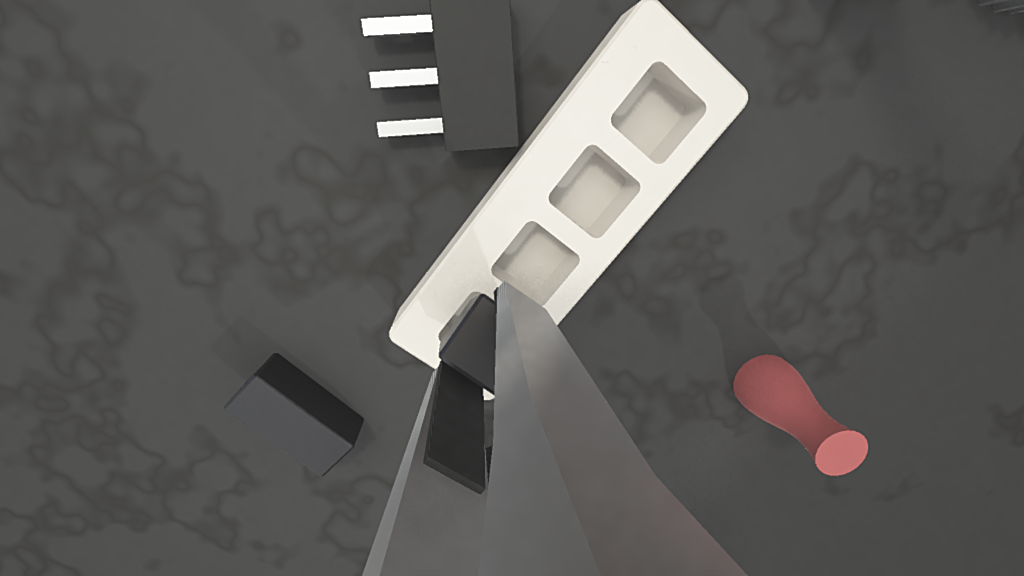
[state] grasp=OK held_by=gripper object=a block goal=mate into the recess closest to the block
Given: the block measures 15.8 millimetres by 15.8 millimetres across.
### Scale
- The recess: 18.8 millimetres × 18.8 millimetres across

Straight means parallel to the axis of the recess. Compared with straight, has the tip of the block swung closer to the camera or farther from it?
farther
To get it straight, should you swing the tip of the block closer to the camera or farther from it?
closer
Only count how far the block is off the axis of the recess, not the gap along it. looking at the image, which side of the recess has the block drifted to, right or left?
left
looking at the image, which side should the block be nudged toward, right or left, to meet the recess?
right
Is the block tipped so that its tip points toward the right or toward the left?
Its tip points toward the left.
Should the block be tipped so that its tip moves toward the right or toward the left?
Its tip should move toward the right.
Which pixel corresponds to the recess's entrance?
(481, 331)
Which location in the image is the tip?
(478, 337)
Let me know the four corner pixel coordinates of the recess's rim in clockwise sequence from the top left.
(474, 288), (527, 325), (487, 372), (434, 338)
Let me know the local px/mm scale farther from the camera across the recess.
3.2
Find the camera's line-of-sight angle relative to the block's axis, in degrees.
5.0
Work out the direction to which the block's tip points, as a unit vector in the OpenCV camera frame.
[-0.14, 0.05, 0.99]
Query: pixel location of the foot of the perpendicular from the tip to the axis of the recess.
(481, 339)
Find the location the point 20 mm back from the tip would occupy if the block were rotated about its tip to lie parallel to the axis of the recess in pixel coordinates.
(478, 372)
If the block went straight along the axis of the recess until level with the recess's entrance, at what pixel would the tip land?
(478, 329)
